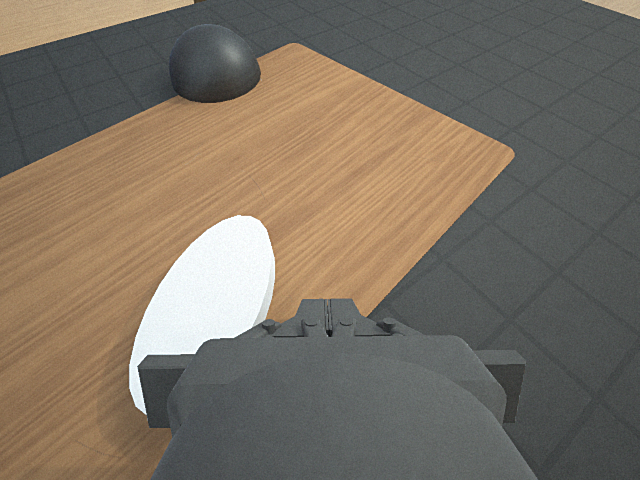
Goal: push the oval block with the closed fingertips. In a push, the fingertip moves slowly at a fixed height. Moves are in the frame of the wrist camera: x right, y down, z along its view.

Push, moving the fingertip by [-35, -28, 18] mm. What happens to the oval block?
It slides, and turns counterclockwise by about 30° (seen from above).
